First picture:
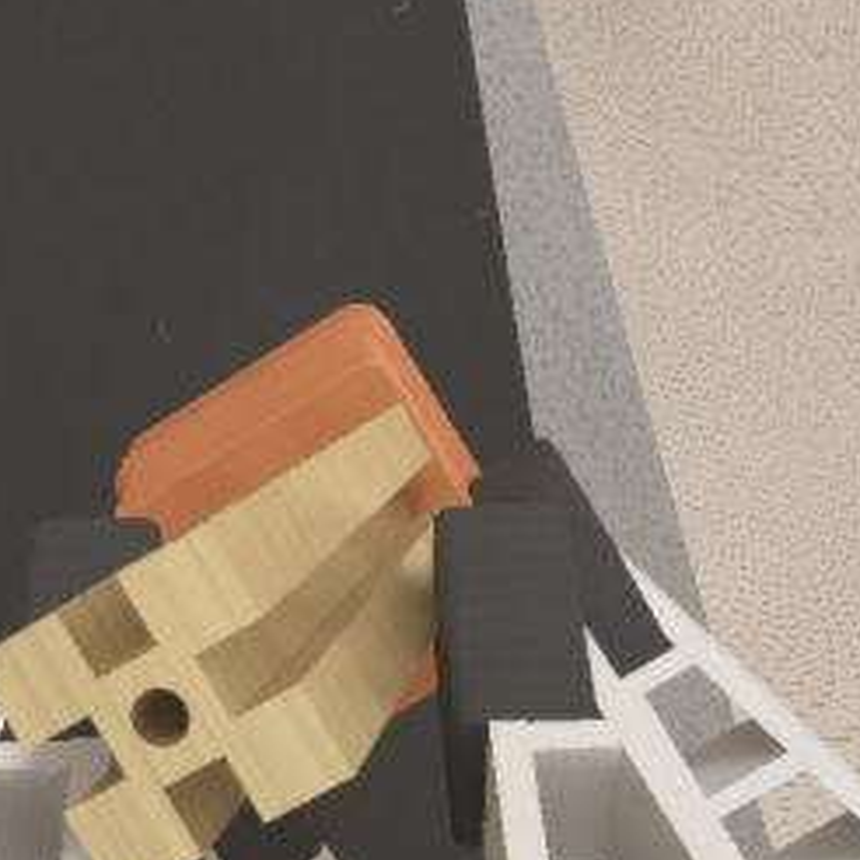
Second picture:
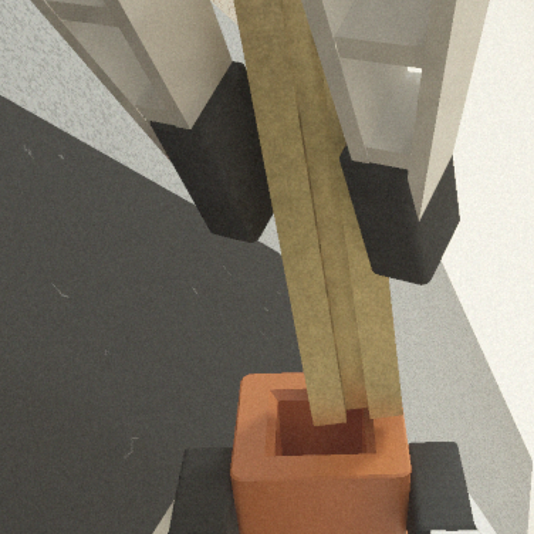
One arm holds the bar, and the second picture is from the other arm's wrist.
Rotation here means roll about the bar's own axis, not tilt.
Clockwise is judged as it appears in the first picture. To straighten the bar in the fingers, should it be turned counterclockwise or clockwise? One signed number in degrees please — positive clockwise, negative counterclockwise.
+29

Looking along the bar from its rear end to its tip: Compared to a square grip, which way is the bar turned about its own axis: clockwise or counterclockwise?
counterclockwise

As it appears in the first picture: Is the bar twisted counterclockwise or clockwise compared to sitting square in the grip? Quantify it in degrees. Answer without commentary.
counterclockwise, 29°

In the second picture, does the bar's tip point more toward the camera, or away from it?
away
